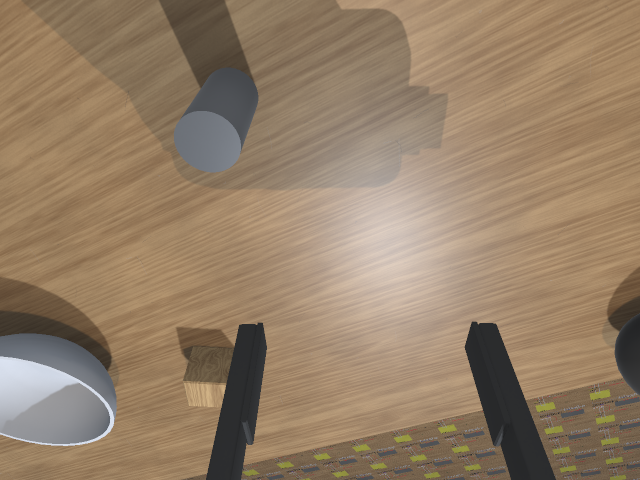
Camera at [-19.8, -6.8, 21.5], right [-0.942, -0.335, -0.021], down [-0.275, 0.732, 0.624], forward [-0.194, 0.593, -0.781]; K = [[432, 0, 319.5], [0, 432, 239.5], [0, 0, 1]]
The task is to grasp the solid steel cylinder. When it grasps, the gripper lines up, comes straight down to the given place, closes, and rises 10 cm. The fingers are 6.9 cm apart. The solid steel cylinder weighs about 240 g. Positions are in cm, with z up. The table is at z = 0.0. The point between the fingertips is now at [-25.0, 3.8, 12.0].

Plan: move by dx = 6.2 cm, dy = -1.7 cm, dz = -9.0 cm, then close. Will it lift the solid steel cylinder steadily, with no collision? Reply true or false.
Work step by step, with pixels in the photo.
Open fingertips: [166, 124] and [317, 121]
Their height above the table: 3.0 cm
Way in: clear.
The fingers overlap it by 2.4 cm from their tips.
Width at the pads: 2.7 cm
Once gripped, the pads press on it head-on.
Weight: about 240 g
Center of mass: [220, 116], 0.2 cm horizontally from the middle of where it's gripped
The pads can hold that.
Answer: true
